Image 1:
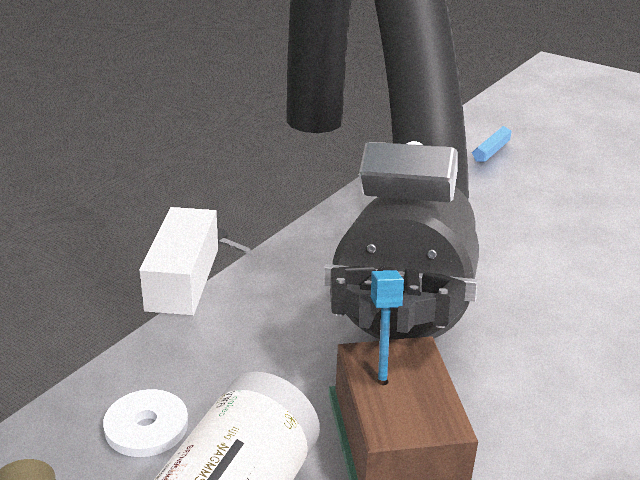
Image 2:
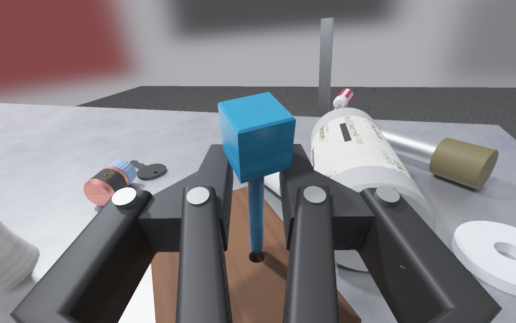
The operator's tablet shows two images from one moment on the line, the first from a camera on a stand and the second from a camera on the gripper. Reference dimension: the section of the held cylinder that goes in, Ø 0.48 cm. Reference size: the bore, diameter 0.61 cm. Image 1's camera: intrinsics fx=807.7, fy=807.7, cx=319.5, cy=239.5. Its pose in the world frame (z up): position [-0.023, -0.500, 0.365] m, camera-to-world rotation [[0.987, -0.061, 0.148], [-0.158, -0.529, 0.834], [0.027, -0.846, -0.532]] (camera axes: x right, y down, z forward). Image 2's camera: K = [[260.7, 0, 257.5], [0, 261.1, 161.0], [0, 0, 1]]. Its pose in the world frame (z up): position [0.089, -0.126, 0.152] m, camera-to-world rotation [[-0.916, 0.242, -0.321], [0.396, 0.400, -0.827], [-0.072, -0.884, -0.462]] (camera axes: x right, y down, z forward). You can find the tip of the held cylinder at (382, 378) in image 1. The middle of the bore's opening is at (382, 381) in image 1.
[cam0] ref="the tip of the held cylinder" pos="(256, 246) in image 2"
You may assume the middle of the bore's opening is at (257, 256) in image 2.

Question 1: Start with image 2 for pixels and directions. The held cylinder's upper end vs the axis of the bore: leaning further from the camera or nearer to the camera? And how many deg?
14.4° nearer
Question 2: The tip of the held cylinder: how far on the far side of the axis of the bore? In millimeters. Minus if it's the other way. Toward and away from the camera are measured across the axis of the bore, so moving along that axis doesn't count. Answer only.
1
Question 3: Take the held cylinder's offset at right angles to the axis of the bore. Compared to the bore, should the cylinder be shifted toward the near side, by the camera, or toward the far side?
Toward the near side, 1 mm.
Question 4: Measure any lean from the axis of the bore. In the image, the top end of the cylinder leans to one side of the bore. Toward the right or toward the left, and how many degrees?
Toward the right, 2.7°
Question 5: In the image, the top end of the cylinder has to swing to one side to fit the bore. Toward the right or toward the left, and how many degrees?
Toward the left, 2.7°
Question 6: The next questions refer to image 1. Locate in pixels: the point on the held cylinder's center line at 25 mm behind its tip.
(384, 334)
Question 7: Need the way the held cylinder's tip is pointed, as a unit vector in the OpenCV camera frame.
[-0.02, 0.95, 0.30]
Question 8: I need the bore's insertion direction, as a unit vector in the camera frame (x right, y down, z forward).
[-0.03, 0.85, 0.53]
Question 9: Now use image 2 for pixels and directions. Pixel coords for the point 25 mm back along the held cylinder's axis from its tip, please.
(256, 203)
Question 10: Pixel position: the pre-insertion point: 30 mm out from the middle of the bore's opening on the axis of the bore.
(250, 187)
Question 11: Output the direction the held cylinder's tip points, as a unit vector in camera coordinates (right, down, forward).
[0.00, 0.75, 0.67]
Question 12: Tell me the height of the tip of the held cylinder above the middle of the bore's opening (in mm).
3
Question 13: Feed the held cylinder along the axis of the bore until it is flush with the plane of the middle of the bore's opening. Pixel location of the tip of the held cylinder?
(257, 252)
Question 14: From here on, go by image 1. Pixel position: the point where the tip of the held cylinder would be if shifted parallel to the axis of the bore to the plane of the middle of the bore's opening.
(382, 382)
